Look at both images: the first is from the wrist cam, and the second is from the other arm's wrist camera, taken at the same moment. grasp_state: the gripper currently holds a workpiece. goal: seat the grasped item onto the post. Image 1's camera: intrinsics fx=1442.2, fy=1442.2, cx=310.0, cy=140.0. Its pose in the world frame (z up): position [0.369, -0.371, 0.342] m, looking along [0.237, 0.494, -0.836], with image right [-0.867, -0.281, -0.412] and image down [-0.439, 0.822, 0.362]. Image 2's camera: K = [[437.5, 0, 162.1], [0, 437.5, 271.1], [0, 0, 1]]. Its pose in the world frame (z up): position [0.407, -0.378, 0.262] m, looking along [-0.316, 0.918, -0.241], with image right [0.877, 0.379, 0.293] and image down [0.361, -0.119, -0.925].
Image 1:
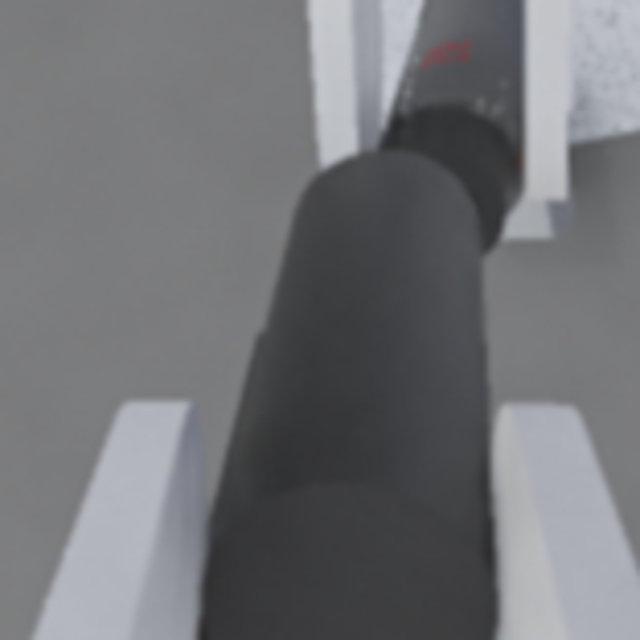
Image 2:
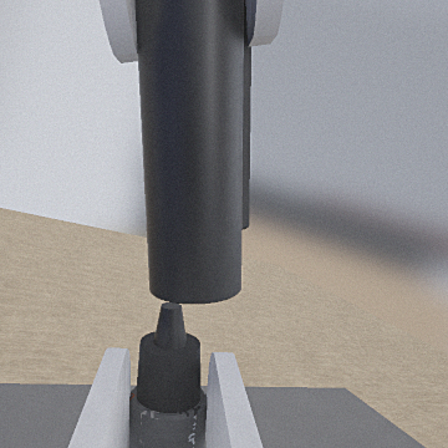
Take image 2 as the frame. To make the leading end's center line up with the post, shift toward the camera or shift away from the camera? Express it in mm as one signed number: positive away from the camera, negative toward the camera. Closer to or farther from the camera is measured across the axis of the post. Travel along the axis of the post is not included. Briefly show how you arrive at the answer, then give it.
Image 2: leading end at [195, 289], post at [171, 305]
Image 1: leading end at [385, 236], post at [438, 245]
Let g be the gap along the axis, d the offset away from image 2's camera, and s the offset to the right in image 2
s ≈ 4.1 mm
In image 2 it looks 2.9 mm out along the axis: 0.94 g + 0.35 d - 0.01 s = 2.9
In image 1 it looks 0.0 mm out along the axis: 0.42 g + 0.9 d + 0.14 s = 0.0
Solving: g = 4.1 mm, d = -2.5 mm
Answer: 2.5

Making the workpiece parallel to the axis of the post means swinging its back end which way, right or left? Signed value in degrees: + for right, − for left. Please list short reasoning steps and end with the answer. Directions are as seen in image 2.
Leading end at [195, 289]
30 mm back along its center line: [191, 105]
If it were straight, that would be at [204, 105]
The difference has a component of 12.8 px left
At about 6.46 px/mm, that's 12.8 / 6.46 = 2.0 mm
Its back end leans asin(2.0 / 30) = 4° that way, so its leading end points right
Answer: 4
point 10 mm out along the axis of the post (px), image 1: [429, 298]
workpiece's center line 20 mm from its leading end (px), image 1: [373, 353]
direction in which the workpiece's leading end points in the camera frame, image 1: [0.09, -0.35, 0.93]
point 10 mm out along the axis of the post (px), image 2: [173, 252]
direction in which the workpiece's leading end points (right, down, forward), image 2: [0.04, 0.96, 0.27]
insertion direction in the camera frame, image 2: [-0.03, 0.96, 0.27]
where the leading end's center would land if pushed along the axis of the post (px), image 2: [194, 311]
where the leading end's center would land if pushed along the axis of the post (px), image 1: [390, 216]

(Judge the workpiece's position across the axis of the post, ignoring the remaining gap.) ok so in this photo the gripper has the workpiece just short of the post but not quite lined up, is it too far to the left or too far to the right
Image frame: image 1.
too far to the left

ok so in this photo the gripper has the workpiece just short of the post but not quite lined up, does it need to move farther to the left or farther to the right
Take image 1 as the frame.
farther to the right

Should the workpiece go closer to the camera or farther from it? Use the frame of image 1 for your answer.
Farther

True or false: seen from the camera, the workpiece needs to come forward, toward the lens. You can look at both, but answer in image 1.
False
